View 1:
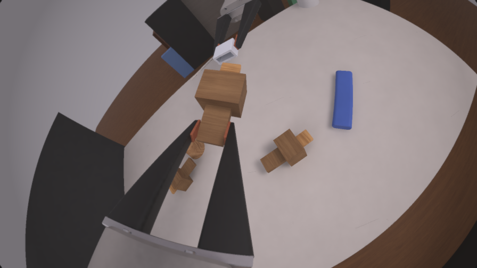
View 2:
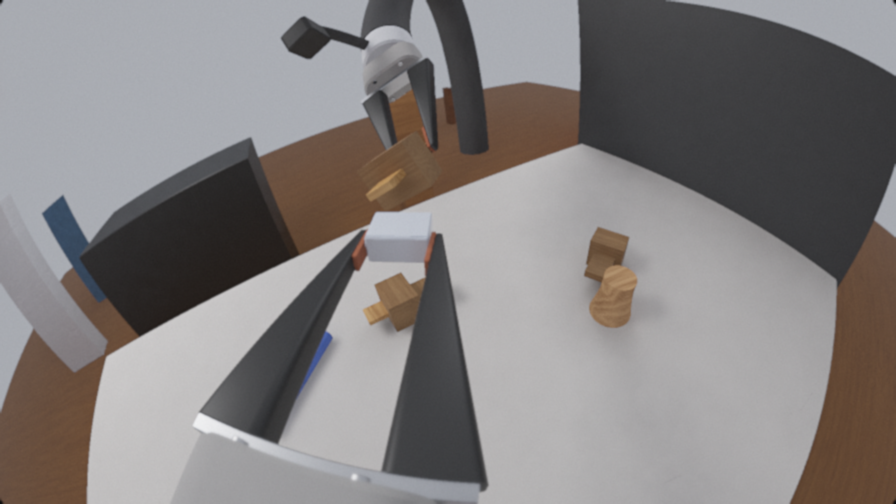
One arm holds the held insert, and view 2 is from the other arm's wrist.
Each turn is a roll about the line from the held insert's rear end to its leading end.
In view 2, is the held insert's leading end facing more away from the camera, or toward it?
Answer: Toward
